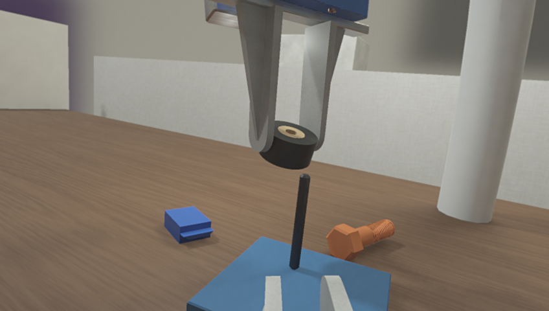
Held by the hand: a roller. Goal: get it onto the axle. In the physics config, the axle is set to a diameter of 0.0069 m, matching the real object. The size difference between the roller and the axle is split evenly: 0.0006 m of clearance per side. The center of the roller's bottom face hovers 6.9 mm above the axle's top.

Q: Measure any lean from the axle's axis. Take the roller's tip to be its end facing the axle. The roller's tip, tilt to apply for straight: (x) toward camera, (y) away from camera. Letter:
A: x
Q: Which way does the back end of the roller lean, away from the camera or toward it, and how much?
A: Toward the camera, 14 degrees.
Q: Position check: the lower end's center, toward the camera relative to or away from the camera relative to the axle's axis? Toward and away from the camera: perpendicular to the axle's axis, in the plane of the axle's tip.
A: away
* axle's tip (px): (305, 174)
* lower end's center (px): (283, 156)
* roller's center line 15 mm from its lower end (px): (289, 136)
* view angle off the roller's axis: 65°
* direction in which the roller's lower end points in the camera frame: [-0.25, 0.88, 0.41]
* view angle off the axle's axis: 76°
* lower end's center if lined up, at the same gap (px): (306, 163)
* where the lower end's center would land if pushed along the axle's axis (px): (282, 166)
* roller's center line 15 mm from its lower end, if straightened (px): (286, 134)
